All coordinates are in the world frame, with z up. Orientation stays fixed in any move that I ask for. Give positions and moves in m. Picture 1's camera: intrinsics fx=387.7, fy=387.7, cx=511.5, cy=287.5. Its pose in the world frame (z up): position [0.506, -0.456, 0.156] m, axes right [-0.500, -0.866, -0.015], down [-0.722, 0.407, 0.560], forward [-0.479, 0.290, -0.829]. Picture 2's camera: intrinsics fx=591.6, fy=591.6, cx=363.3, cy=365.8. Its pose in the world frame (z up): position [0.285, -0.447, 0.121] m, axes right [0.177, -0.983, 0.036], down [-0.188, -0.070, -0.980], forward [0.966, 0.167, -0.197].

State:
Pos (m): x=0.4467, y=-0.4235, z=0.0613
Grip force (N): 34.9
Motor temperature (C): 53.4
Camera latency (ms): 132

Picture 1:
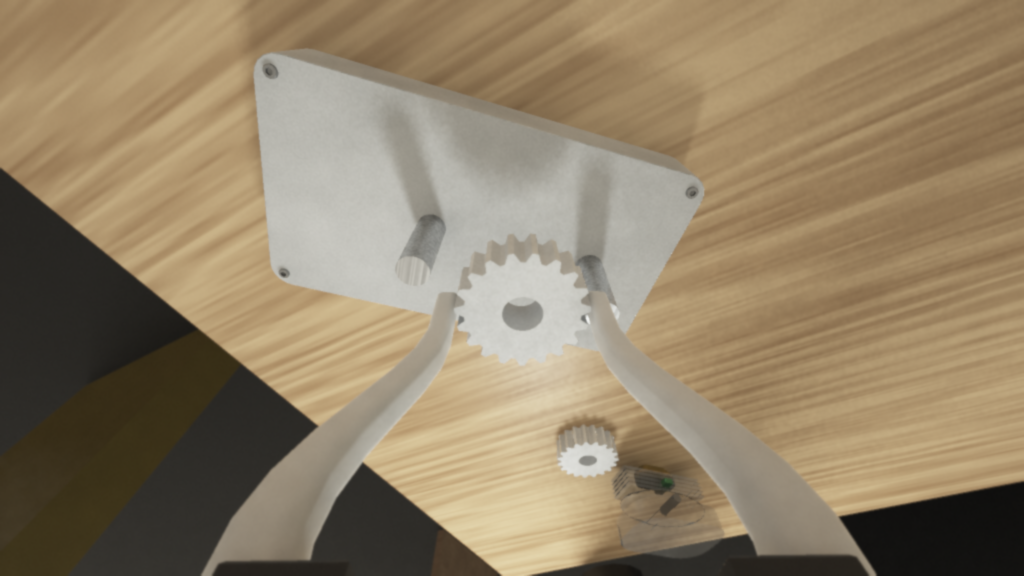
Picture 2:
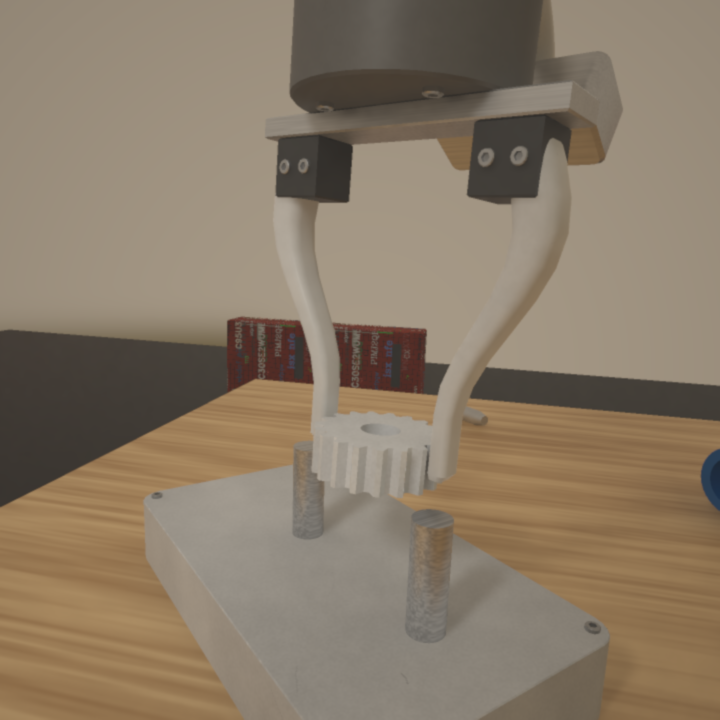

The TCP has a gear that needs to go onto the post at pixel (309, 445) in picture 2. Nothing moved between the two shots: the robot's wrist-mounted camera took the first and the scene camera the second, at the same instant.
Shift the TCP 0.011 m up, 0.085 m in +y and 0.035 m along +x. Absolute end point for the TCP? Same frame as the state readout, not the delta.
x=0.4817, y=-0.3385, z=0.0723
